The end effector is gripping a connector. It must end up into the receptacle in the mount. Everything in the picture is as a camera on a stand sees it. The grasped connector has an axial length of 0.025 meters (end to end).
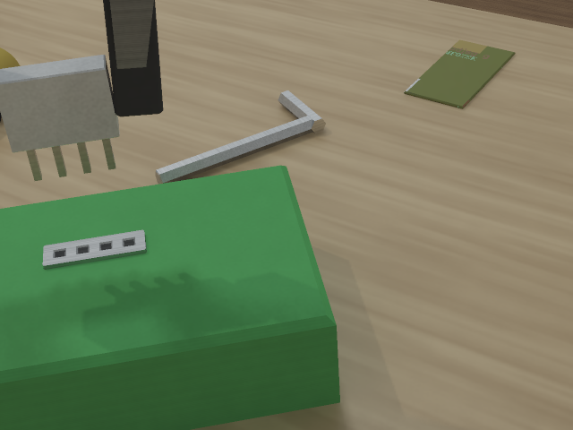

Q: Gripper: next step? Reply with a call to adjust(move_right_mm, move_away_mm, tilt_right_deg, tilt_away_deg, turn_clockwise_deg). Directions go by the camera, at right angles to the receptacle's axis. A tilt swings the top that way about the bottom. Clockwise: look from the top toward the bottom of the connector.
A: adjust(0.1, 0.3, 0, 0, 0)
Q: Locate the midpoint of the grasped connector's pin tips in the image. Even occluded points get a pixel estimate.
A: (75, 172)
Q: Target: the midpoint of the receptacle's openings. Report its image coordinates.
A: (94, 247)
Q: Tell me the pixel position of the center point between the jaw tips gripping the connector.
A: (59, 112)
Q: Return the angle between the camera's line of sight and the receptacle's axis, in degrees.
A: 53
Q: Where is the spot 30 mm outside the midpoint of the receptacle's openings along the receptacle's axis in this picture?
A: (66, 132)
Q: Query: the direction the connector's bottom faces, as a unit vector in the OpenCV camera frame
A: [0.07, 0.79, 0.61]
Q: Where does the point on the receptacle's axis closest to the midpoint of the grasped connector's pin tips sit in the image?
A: (75, 172)
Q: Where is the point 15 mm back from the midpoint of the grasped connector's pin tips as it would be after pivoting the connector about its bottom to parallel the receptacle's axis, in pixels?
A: (60, 110)
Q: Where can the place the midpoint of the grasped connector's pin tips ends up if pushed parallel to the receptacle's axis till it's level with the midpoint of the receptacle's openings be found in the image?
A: (93, 248)
